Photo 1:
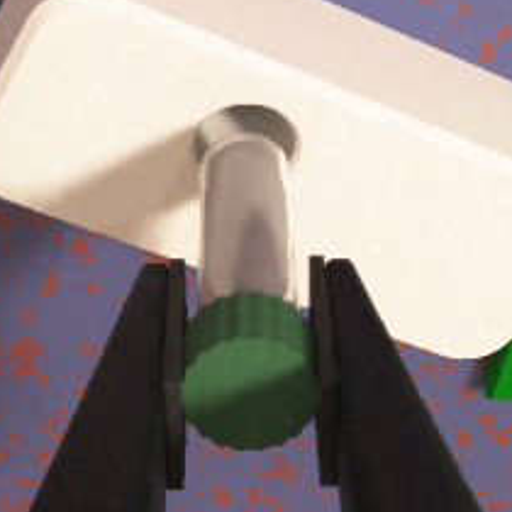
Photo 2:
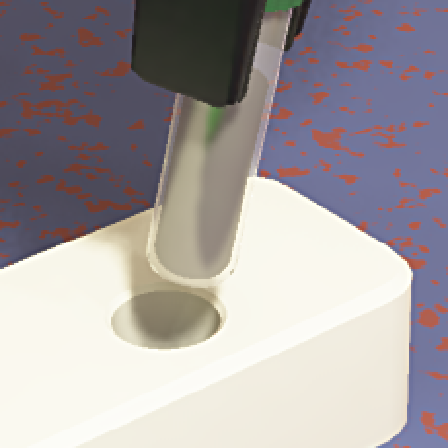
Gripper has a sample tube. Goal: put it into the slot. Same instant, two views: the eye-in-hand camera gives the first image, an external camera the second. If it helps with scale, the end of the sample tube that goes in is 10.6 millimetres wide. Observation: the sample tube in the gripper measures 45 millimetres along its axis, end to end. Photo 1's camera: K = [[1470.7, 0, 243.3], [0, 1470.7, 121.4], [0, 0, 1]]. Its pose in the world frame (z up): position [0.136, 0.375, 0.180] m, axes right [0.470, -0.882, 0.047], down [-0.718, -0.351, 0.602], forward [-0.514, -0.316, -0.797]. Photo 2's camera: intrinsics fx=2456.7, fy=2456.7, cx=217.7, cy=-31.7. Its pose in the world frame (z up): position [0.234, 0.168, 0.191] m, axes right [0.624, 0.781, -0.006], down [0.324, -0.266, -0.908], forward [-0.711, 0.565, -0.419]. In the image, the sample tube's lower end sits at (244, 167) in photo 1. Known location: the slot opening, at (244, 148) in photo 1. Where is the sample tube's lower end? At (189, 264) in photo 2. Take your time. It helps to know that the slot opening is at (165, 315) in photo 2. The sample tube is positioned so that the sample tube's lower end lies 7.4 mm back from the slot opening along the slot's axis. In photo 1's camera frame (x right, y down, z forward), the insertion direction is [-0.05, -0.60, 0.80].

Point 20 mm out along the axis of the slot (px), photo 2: (163, 165)
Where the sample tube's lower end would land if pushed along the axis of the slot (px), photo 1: (241, 130)

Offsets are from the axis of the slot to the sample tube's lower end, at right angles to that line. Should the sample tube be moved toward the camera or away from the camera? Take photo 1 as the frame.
away from the camera

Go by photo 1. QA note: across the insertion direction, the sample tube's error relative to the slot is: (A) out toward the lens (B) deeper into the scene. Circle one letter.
A
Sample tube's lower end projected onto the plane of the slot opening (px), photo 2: (190, 318)
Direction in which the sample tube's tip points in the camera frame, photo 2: [-0.18, 0.88, 0.45]

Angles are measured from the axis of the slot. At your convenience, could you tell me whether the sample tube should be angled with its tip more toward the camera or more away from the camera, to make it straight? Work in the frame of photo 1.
Toward
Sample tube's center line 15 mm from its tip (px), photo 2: (212, 155)
